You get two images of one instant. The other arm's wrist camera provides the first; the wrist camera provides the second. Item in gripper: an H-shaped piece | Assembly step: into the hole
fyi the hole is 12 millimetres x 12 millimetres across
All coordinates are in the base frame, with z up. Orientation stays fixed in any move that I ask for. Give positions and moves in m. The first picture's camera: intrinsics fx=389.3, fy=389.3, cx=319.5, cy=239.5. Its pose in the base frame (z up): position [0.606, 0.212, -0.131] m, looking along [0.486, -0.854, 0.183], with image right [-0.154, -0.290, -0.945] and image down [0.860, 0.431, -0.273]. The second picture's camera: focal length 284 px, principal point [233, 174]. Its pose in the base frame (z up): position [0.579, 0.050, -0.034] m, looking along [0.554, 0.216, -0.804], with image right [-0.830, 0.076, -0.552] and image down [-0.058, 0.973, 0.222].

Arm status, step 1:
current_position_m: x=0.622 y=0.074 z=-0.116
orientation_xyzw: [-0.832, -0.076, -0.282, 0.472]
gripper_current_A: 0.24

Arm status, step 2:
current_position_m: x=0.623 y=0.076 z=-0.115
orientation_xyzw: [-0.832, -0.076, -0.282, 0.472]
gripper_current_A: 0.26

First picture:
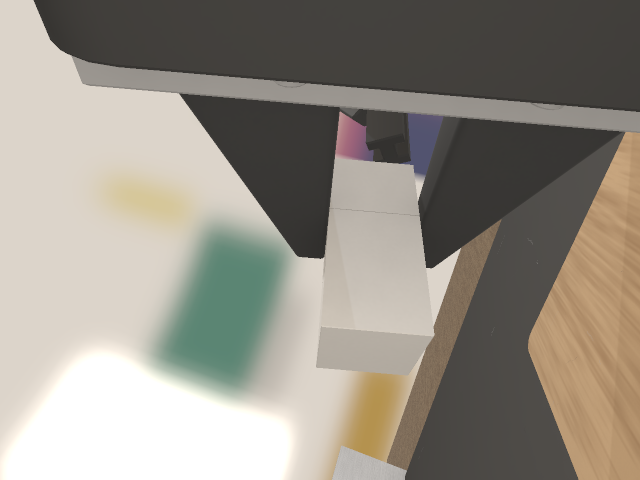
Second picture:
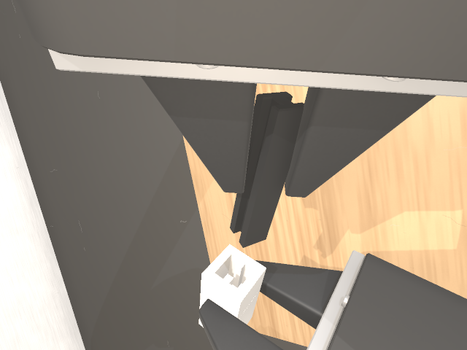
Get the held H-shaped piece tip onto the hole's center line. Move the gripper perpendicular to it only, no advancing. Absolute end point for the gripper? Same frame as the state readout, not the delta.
x=0.623 y=0.078 z=-0.109
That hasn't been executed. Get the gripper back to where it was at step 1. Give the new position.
x=0.622 y=0.074 z=-0.116
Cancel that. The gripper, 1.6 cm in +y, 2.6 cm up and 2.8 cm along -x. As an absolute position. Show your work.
Now at x=0.623 y=0.076 z=-0.115
Move by x=-0.028 y=0.016 z=0.026
x: 0.623 - 0.028 = 0.595
y: 0.076 + 0.016 = 0.092
z: -0.115 + 0.026 = -0.089
Answer: x=0.595 y=0.092 z=-0.089
